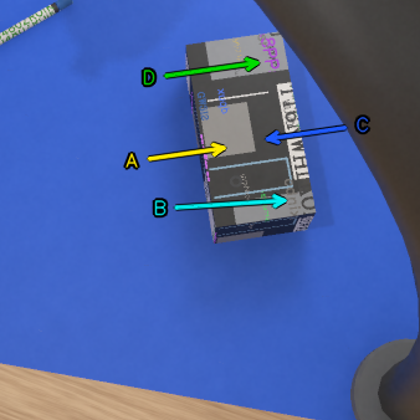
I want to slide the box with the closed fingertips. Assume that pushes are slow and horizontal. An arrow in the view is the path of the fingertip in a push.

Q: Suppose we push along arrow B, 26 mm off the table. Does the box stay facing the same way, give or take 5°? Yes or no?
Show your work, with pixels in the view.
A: The push goes from [176, 207] to [284, 200].
In the view, it goes mostly right.
The center of mass is at [247, 138].
The push's line passes below the center of mass.
Pushing right, below the center of mass, turns it counterclockwise.
Answer: No
